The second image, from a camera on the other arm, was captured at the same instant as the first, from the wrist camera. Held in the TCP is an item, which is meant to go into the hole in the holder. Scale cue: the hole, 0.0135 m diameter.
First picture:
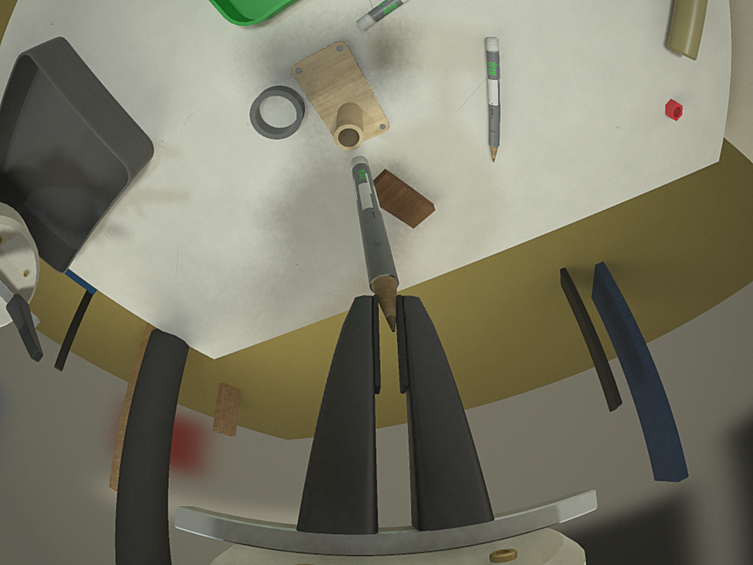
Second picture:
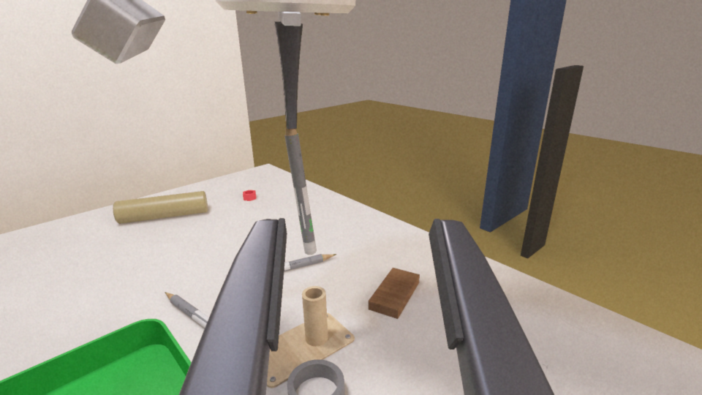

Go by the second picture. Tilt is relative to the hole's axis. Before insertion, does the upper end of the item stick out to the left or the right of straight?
left
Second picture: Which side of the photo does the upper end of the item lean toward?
The left.
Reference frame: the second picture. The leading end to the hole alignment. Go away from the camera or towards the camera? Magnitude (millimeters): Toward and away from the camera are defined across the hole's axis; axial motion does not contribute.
towards, 6 mm
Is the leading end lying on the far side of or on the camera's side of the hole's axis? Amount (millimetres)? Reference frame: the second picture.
far side, 6 mm
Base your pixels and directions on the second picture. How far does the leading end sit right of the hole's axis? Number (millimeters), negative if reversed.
0
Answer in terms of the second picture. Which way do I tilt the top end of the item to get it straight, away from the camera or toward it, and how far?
Toward the camera, 4 degrees
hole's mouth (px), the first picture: (348, 137)
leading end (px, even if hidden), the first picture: (359, 162)
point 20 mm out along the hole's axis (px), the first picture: (348, 151)
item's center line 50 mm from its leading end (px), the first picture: (369, 212)
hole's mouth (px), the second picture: (313, 293)
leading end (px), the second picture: (310, 252)
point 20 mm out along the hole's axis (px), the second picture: (312, 271)
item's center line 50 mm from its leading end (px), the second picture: (300, 191)
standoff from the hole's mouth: 33 mm
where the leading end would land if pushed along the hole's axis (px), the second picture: (313, 288)
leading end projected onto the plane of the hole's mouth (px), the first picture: (358, 137)
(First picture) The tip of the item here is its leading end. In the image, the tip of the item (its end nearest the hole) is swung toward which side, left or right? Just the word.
left
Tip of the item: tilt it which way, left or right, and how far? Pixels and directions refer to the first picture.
4° to the right
